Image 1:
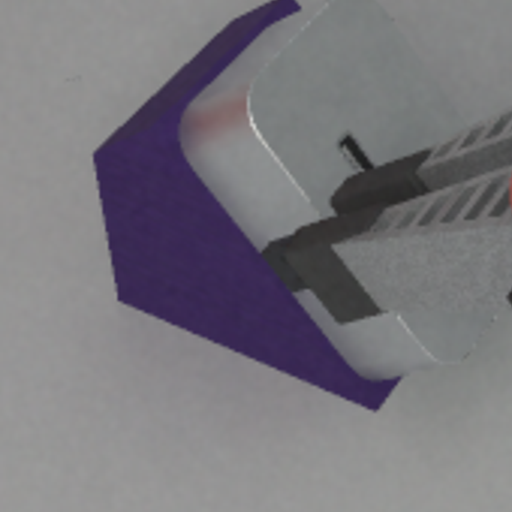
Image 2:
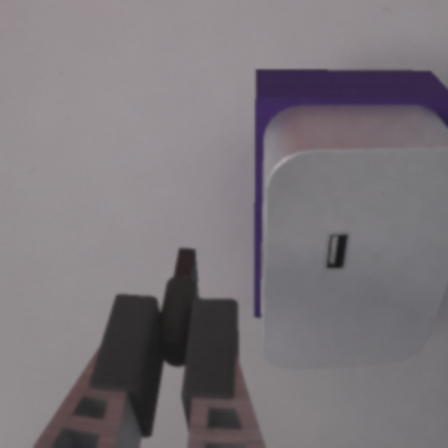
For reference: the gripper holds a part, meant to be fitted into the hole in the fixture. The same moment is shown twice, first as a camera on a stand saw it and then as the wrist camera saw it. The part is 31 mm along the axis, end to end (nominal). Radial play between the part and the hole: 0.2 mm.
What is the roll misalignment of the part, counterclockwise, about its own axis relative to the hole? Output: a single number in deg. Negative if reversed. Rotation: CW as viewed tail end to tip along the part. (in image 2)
0.3
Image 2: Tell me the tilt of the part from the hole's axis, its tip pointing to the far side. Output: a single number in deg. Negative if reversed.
0.0
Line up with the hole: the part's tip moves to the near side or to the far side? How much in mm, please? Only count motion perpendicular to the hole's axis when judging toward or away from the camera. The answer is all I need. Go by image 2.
near side, 0.2 mm
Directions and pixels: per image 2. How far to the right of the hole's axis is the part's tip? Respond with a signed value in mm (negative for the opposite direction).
-40.1
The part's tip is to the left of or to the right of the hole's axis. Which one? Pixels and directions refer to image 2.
left
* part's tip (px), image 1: (281, 267)
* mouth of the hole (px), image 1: (358, 159)
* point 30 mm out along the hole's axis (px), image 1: (443, 128)
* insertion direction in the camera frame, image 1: [-0.72, 0.20, 0.67]
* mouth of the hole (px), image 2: (337, 251)
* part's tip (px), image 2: (188, 264)
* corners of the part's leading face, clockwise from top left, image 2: (178, 247), (195, 247), (198, 280), (182, 279)
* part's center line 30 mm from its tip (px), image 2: (175, 350)
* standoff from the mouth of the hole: 3.2 mm
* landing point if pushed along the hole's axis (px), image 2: (190, 256)
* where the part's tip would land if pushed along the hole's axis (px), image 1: (272, 270)
